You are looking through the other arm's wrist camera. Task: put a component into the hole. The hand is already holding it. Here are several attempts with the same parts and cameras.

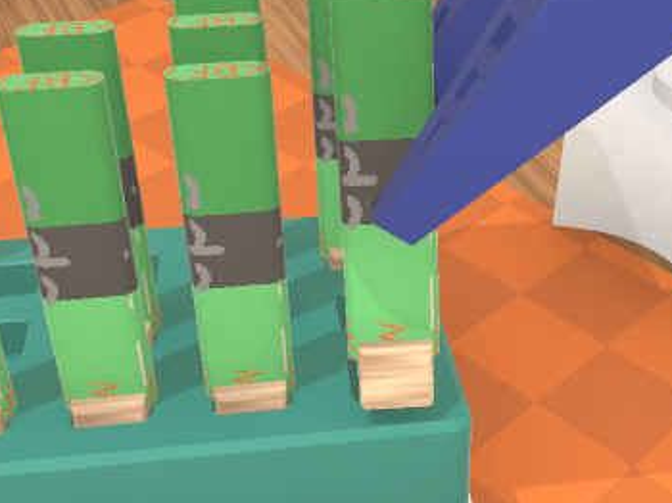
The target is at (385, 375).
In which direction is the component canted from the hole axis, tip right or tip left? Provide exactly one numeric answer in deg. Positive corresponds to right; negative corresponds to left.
1.4
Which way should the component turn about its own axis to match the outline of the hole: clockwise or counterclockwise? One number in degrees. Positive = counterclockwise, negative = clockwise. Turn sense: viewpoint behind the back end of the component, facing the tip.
4.2
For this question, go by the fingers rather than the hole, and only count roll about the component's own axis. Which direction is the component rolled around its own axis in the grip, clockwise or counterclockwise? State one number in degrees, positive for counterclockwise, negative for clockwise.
-4.3
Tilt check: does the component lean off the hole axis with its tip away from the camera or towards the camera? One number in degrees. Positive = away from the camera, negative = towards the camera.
-15.3
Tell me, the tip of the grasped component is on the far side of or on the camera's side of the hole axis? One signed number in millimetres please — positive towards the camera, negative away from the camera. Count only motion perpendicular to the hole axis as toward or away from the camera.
8.0
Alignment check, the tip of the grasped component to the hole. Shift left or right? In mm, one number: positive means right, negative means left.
-1.7
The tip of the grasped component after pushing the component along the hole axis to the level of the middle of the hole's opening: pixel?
(395, 405)

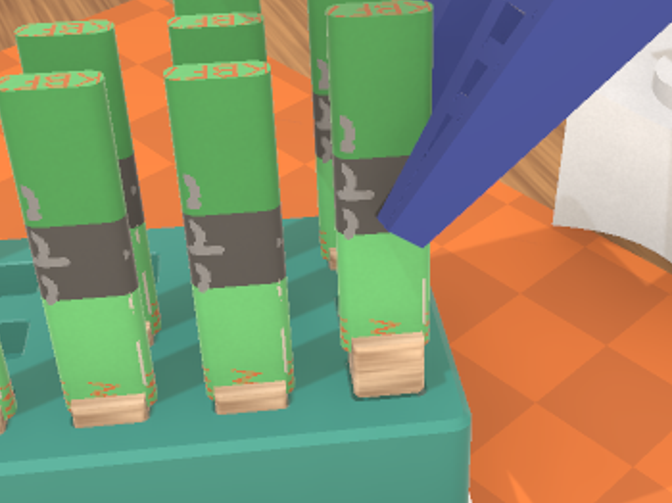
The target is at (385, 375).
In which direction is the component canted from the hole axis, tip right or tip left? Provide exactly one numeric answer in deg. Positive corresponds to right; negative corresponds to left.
0.0
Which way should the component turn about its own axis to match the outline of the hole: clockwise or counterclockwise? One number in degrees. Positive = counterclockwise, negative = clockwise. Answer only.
0.0
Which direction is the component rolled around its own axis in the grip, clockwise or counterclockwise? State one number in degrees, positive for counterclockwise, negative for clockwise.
-14.8
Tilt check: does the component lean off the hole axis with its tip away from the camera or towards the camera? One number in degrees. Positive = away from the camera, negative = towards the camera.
0.0
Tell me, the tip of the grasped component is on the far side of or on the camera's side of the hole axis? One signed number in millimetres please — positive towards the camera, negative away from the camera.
0.1
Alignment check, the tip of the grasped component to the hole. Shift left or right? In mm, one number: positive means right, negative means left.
0.0
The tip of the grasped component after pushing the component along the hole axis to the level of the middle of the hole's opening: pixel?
(385, 375)

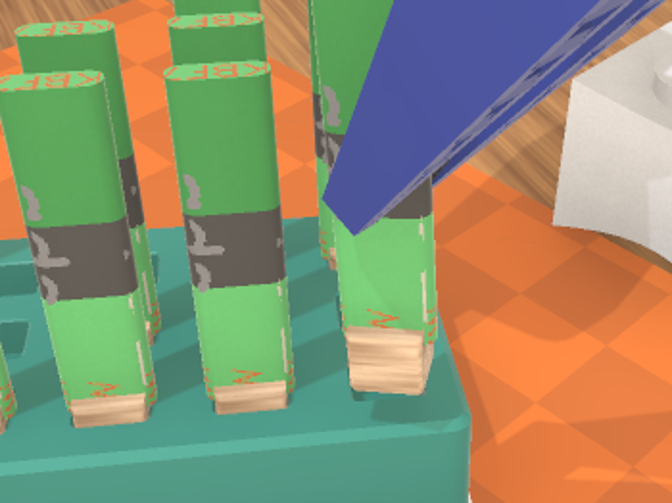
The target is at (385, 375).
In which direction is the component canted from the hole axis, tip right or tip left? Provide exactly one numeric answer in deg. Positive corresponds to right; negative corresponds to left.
2.6
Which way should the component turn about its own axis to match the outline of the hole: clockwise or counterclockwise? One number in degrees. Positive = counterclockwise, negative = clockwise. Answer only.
18.6
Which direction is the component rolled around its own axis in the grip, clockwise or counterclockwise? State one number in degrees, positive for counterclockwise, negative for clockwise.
25.6
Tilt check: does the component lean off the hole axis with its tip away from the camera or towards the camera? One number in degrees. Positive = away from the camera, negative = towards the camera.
-0.4
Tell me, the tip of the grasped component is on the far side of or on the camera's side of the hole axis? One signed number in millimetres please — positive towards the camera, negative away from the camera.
9.1
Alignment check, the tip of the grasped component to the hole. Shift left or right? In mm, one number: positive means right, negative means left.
-1.3
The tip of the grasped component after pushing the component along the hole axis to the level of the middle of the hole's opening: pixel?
(393, 409)

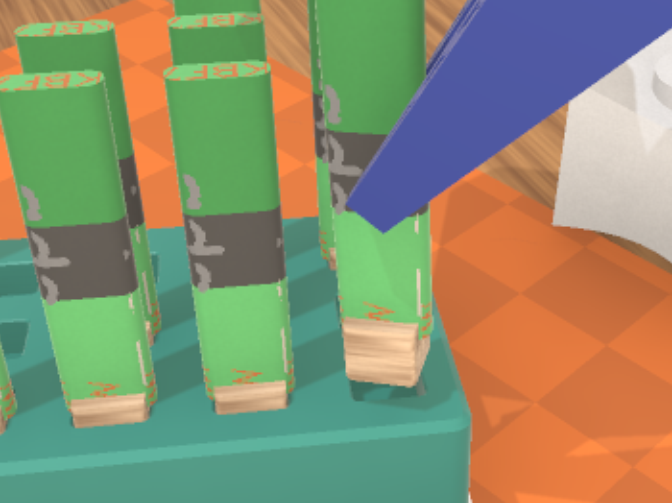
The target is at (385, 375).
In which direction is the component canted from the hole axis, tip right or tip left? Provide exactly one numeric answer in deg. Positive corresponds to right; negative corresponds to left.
1.8
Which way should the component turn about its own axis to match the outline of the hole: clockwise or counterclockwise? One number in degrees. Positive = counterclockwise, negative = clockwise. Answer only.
21.7
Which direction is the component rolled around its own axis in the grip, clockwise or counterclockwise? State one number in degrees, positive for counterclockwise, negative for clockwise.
-2.7
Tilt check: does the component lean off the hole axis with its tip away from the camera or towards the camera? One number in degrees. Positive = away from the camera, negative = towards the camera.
0.0
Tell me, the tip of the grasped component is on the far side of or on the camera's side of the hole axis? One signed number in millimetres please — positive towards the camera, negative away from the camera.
4.3
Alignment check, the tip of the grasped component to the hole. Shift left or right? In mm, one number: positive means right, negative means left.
-0.6
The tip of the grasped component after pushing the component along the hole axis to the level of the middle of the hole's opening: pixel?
(389, 391)

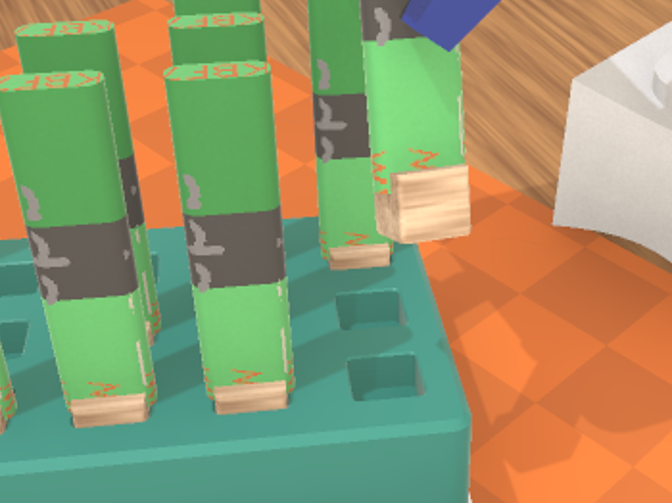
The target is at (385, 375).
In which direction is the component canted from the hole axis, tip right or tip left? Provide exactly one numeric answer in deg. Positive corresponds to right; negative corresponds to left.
3.6
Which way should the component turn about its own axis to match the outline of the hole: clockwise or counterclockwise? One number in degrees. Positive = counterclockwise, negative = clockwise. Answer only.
-14.0
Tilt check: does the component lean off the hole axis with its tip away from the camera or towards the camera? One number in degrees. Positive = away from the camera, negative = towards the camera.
-18.1
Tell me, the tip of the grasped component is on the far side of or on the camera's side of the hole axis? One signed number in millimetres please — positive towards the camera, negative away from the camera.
0.9
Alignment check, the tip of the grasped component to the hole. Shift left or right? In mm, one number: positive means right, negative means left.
-6.1
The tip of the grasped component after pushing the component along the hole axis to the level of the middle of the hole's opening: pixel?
(422, 378)

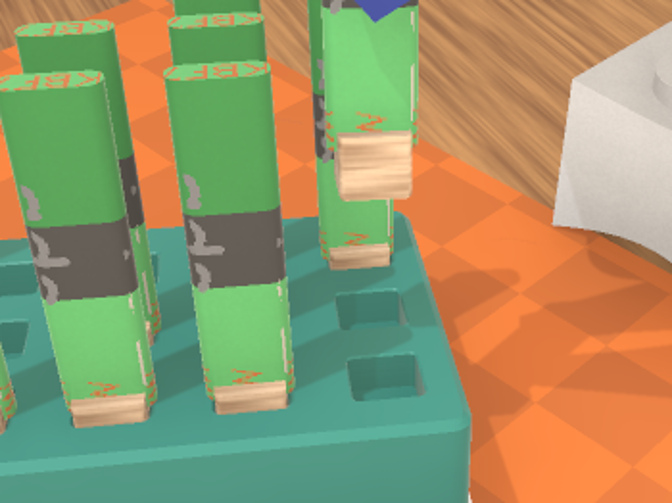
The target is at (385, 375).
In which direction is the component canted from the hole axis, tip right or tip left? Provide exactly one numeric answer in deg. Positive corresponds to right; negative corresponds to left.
-0.5
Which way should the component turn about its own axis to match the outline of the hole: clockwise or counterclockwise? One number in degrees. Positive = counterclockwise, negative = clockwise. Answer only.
0.6
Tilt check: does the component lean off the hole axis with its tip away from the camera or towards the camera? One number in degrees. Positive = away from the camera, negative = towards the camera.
-7.5
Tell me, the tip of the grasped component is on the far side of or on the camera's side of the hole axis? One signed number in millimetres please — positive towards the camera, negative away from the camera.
-12.2
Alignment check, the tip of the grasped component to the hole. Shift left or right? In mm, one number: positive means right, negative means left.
1.5
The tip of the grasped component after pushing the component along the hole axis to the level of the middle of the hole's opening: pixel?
(375, 334)

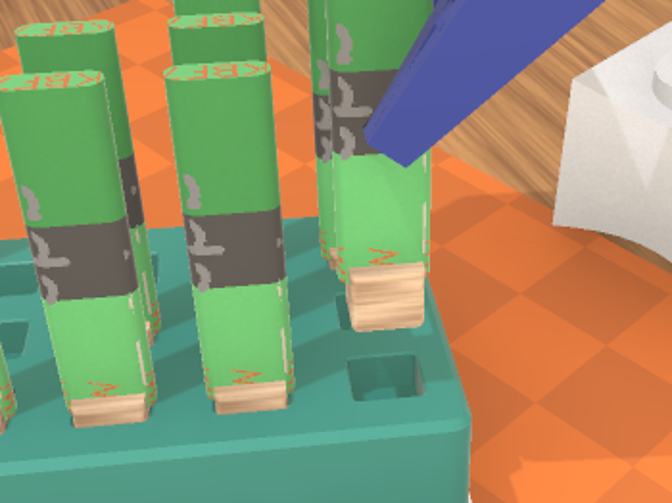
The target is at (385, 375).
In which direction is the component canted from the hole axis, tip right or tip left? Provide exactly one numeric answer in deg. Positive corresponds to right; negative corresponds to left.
0.0
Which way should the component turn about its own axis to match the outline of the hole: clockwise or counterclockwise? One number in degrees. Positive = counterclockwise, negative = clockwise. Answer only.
0.0
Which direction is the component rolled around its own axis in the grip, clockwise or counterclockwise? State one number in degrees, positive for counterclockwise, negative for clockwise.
0.0
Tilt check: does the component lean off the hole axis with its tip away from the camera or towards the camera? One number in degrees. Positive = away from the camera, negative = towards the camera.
0.0
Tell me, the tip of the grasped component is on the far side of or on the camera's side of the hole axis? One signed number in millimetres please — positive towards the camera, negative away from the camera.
0.0
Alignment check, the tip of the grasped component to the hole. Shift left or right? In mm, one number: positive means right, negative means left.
0.0
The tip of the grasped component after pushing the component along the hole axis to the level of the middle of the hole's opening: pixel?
(385, 375)

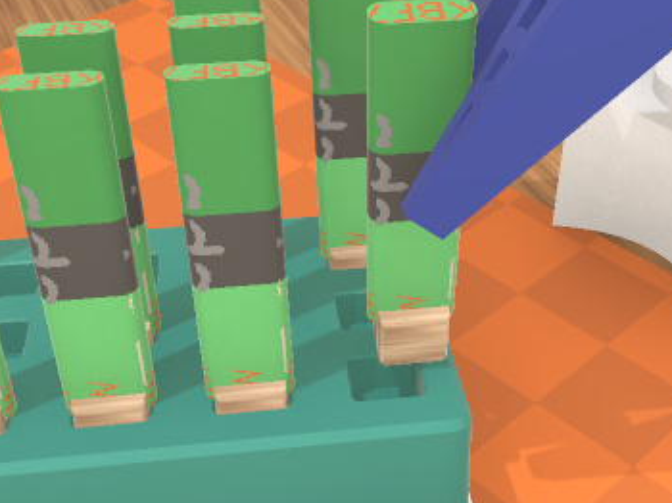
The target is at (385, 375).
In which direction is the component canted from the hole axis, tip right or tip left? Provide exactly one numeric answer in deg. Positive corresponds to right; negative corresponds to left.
-1.5
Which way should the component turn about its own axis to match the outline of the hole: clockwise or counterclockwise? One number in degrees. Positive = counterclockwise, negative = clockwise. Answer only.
0.0
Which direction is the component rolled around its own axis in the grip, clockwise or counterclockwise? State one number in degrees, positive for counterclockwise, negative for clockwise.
0.0
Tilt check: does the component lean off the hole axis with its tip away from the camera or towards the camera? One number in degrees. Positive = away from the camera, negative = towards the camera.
10.7
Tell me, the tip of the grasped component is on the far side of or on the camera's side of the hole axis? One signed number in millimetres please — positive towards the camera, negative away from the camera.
-6.8
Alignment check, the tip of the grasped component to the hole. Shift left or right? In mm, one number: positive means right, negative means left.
-4.0
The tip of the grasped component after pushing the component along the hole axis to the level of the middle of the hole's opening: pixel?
(408, 351)
